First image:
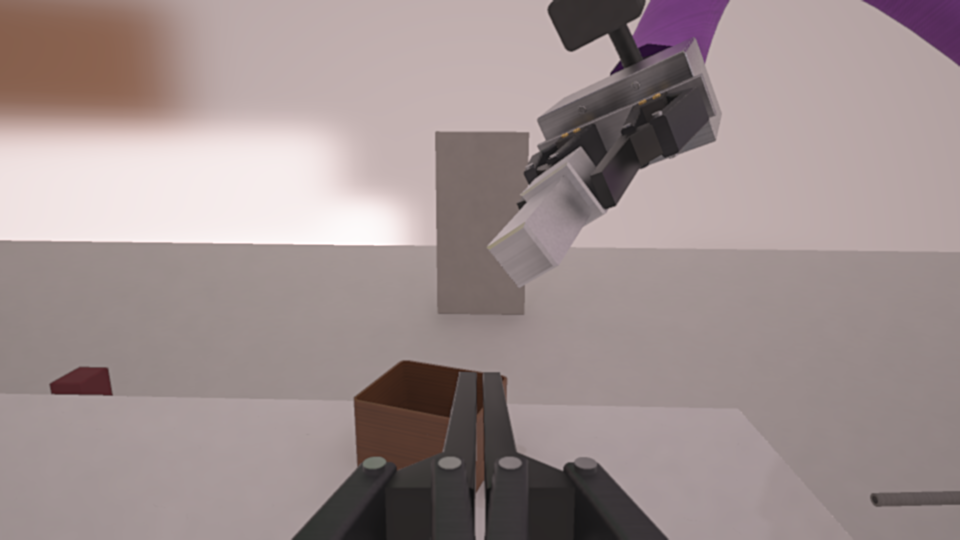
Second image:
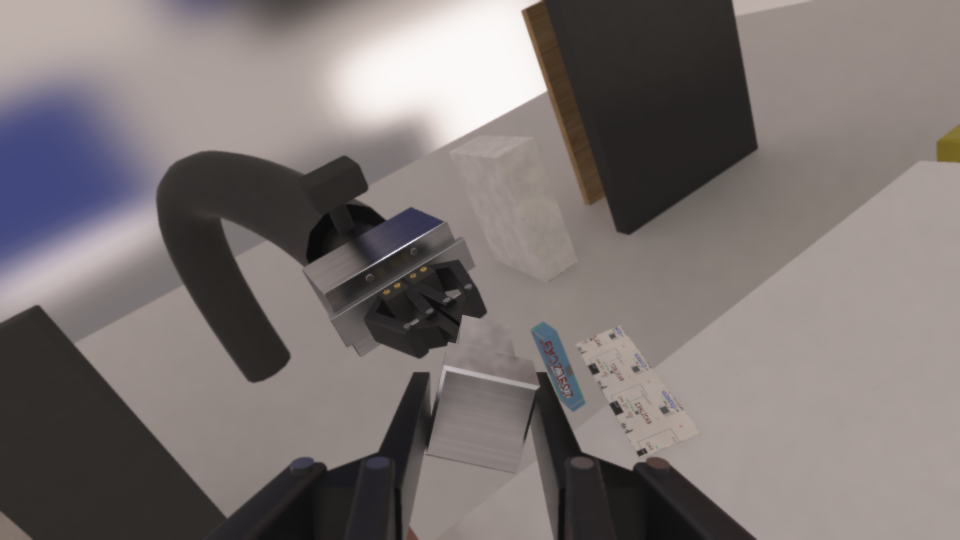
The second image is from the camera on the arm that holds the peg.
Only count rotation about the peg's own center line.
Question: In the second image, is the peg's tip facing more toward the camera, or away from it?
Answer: Away

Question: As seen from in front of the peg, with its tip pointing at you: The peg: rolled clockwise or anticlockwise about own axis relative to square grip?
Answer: Anticlockwise

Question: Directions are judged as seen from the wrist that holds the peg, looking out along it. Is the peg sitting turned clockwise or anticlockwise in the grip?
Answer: Clockwise

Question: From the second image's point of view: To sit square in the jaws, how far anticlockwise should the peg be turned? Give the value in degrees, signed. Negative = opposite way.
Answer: +13
